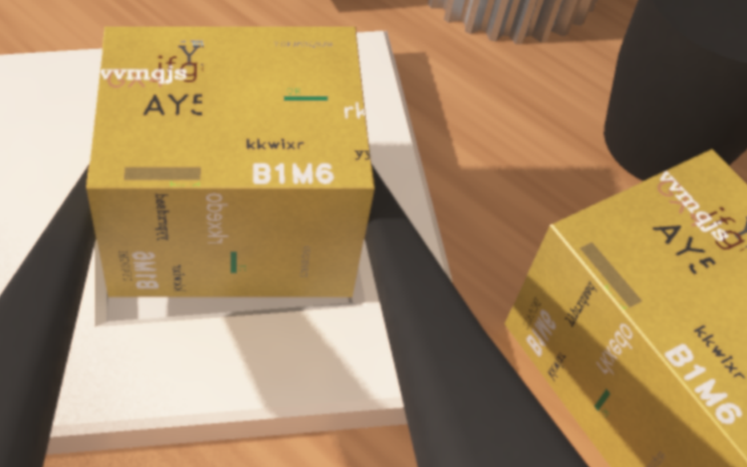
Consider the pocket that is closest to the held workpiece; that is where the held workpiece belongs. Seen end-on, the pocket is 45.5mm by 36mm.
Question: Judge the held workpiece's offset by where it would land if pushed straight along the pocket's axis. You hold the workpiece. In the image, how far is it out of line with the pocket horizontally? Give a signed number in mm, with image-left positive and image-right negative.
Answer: -2 mm

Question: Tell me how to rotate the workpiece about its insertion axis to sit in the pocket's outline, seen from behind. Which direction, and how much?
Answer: Counterclockwise, 5 degrees

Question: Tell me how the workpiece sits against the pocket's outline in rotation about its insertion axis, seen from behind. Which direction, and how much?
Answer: Clockwise, 5 degrees
